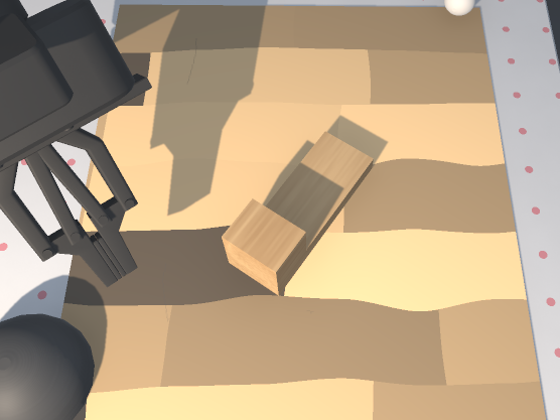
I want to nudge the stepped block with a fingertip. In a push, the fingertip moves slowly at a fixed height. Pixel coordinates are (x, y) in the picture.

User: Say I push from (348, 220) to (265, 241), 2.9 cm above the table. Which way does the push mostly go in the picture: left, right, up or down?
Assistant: left

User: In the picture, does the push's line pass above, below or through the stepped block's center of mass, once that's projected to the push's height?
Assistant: Below it

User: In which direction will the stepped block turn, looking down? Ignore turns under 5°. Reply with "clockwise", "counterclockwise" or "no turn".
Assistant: clockwise
